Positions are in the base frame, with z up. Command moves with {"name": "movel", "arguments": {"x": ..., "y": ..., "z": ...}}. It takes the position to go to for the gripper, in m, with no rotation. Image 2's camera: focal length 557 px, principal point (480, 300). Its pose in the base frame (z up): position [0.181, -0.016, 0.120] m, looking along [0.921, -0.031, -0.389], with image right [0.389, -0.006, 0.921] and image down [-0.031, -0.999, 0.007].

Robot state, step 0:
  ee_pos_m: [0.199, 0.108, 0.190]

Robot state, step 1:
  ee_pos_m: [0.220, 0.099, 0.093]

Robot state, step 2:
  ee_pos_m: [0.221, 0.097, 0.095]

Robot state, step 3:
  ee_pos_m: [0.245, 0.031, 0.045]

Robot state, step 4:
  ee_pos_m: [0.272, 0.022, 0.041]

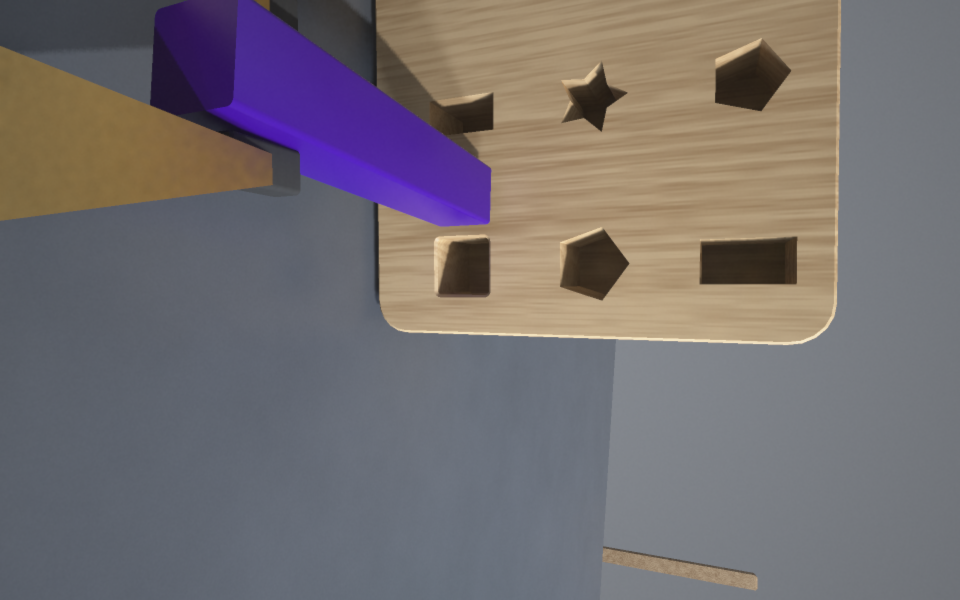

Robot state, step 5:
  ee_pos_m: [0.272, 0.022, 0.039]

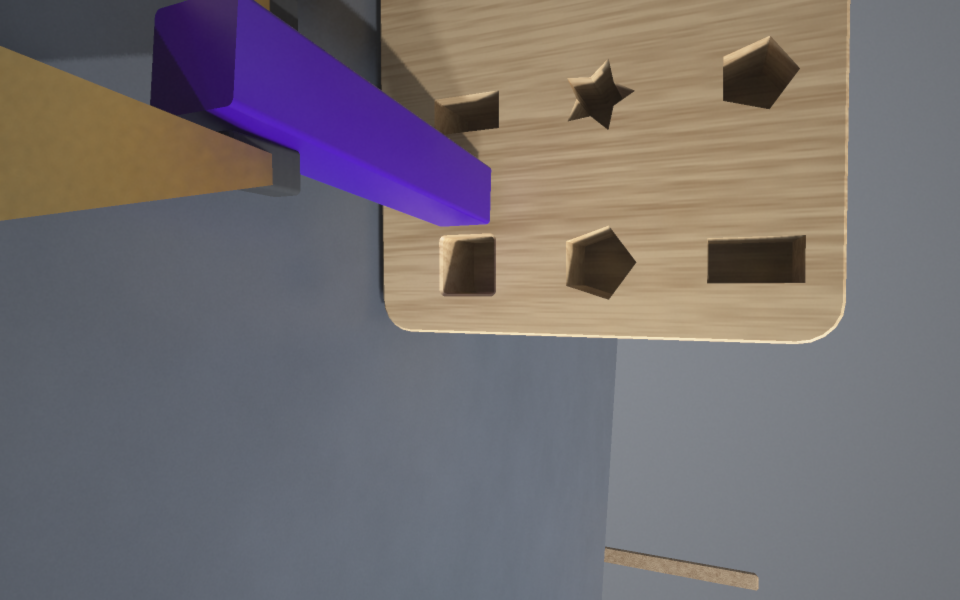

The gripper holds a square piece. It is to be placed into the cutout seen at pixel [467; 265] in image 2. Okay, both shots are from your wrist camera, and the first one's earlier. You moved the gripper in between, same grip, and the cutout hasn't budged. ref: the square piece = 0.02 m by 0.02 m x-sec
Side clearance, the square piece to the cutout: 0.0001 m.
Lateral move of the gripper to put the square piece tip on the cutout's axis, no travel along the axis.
{"name": "movel", "arguments": {"x": 0.272, "y": -0.002, "z": 0.038}}
